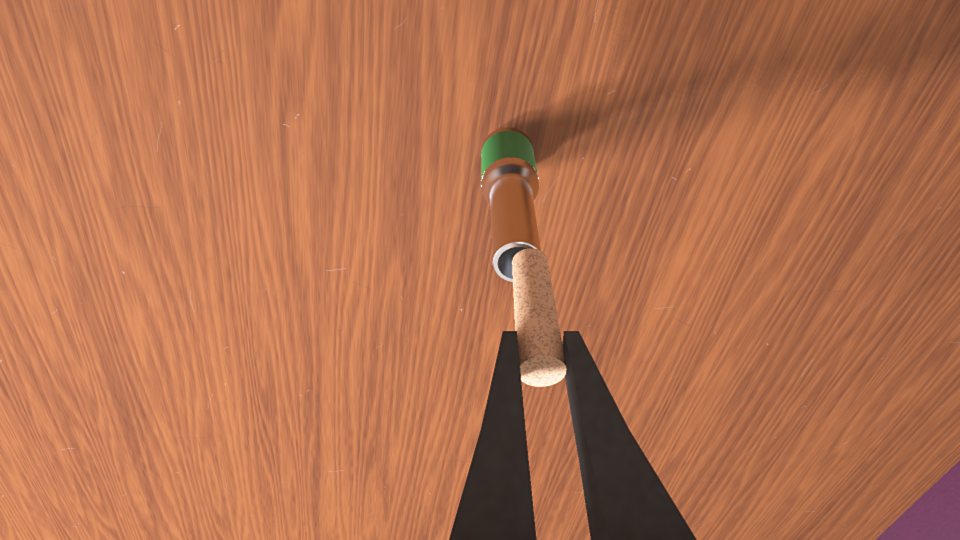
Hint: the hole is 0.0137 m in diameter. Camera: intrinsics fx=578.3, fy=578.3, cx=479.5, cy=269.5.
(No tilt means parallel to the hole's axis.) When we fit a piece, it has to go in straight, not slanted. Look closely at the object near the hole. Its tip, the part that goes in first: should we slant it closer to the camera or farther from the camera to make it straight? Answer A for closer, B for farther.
B
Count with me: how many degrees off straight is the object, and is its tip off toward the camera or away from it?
6 degrees, toward the camera.
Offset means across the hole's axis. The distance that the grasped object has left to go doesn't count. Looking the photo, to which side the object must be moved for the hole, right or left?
Left
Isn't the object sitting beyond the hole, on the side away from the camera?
No
